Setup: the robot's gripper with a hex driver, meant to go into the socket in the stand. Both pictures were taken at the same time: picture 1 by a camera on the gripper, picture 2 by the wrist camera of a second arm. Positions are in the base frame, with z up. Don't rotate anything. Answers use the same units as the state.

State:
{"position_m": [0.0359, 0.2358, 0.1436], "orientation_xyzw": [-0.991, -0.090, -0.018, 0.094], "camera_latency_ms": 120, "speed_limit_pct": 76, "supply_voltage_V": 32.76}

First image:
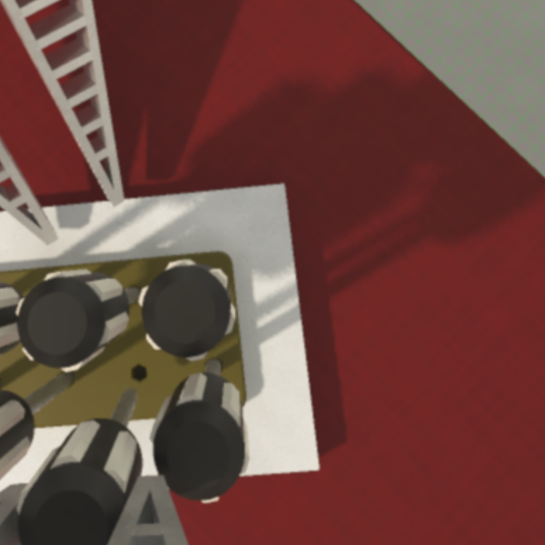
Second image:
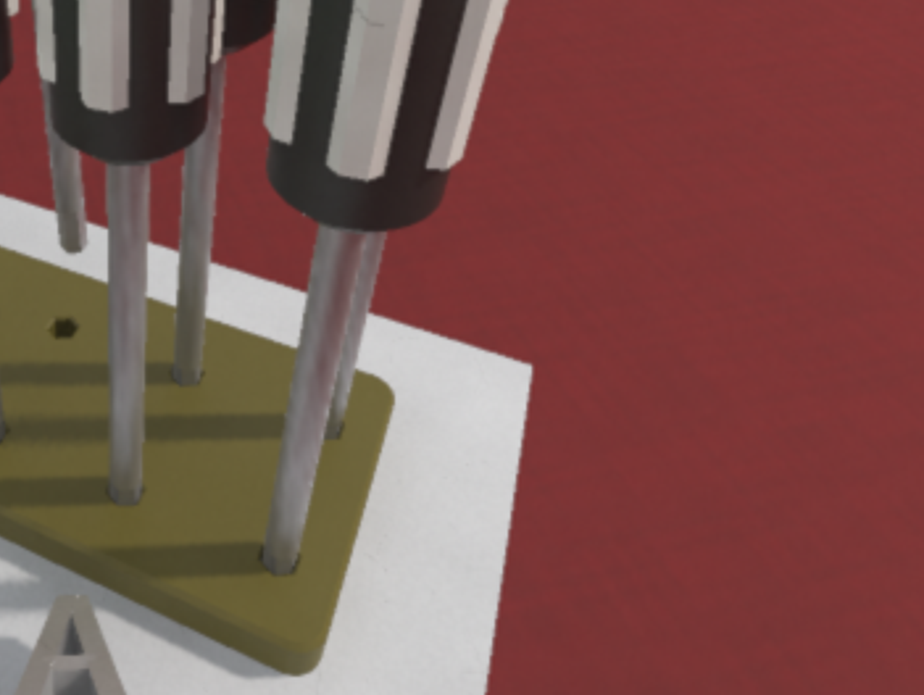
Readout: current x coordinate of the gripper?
0.0359
